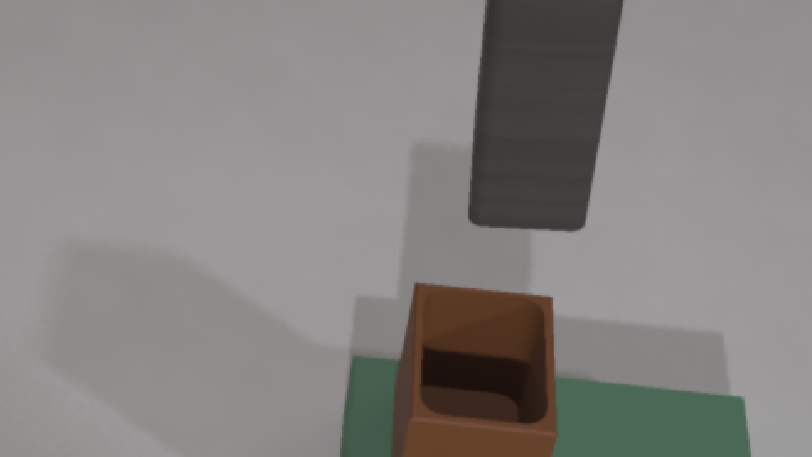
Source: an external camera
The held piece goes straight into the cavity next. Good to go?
Not yet. Swing the held piece's top 5° right and 4° away from the camera, pivoting on its tip. Then slide it straight in.

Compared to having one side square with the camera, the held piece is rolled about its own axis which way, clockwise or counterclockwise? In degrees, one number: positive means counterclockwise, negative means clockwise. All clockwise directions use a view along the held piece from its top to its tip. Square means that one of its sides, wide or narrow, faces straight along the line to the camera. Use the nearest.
4
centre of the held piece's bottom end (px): (528,171)
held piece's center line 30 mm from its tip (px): (549,7)
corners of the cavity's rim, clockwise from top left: (424,287), (544,300), (548,426), (419,412)
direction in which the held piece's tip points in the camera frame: [0.09, 0.62, 0.78]
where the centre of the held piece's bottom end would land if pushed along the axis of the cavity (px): (483,354)
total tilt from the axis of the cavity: 6°
